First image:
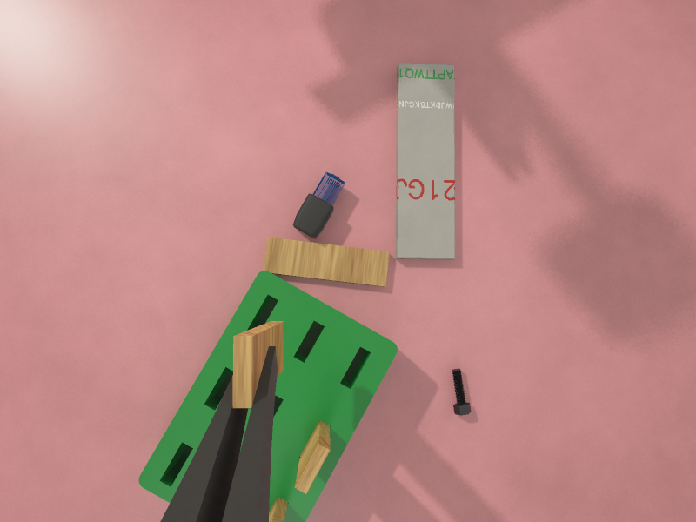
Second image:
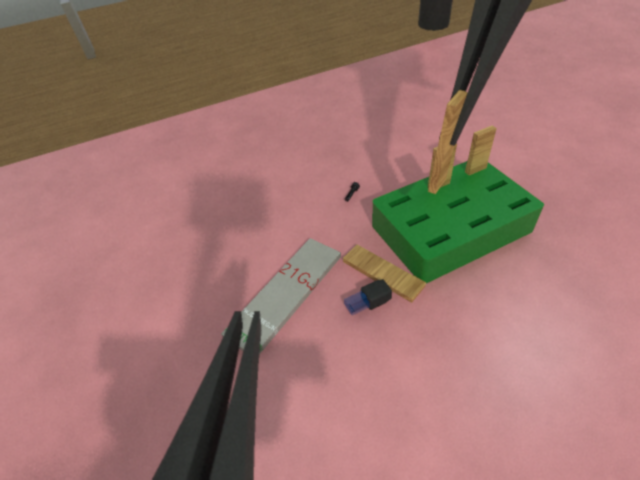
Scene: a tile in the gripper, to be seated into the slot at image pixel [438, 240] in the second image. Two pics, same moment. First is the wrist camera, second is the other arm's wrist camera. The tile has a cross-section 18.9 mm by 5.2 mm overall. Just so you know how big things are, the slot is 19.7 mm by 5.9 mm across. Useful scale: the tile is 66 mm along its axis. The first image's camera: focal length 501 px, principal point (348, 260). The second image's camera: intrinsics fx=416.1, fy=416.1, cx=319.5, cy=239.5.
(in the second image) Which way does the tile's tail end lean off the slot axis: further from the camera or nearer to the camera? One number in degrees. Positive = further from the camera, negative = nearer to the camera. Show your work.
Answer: If it were straight, the tile would be seen about 51° from end-on
It's seen about 52° from end-on
Its tail end leans 52 - 51 = 1° further from the camera, so its tip points nearer to the camera
So: 1
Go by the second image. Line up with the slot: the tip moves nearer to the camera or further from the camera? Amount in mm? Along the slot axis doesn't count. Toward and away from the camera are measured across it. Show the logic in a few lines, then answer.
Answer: Tip at (437, 185), slot at (438, 240)
Gap along the axis ≈ 40.7 mm
Pushed straight in, it lands at (430, 226)
Its miss has a component of 13.1 px further from the camera
Scale that way ≈ 0.94 px/mm
Offset = 13.1 / 0.94 = 13.9 mm
So: 13.9 mm nearer
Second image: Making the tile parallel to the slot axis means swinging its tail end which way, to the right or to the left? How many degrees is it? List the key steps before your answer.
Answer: Tip at (437, 185)
50 mm back along its center line: (451, 121)
If it were straight, that would be at (447, 122)
The difference has a component of 4.5 px to the right
At about 1.69 px/mm, that's 4.5 / 1.69 = 2.7 mm
Its tail end leans asin(2.7 / 50) = 3° that way, so its tip points to the left
So: 3 degrees left
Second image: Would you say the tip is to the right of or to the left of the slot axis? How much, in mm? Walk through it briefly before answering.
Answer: Tip at (437, 185), slot at (438, 240)
Gap along the axis ≈ 40.7 mm
Pushed straight in, it lands at (430, 226)
Its miss has a component of 10.0 px to the left
Scale that way ≈ 1.36 px/mm
Offset = 10.0 / 1.36 = 7.4 mm
So: 7.4 mm left
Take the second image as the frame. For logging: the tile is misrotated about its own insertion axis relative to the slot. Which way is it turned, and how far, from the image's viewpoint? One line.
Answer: counterclockwise 29 degrees
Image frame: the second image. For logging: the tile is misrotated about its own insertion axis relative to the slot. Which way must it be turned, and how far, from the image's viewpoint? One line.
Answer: clockwise 29 degrees
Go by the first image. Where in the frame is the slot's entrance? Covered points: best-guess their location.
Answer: (262, 315)
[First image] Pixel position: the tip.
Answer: (277, 345)
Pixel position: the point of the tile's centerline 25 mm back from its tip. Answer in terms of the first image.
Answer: (267, 352)
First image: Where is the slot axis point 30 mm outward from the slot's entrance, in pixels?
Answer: (253, 316)
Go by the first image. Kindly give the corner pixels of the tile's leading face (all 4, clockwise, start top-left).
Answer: (271, 321), (284, 321), (283, 369), (270, 369)
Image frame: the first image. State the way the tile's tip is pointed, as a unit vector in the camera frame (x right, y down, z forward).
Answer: [0.00, 0.06, 1.00]
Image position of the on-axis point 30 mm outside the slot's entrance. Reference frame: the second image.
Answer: (443, 211)
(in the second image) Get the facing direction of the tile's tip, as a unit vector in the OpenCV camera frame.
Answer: [0.02, 0.68, 0.73]
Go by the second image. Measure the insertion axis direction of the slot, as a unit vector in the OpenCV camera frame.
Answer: [0.08, 0.68, 0.73]
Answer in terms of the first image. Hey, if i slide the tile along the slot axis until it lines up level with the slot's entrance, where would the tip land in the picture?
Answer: (285, 338)
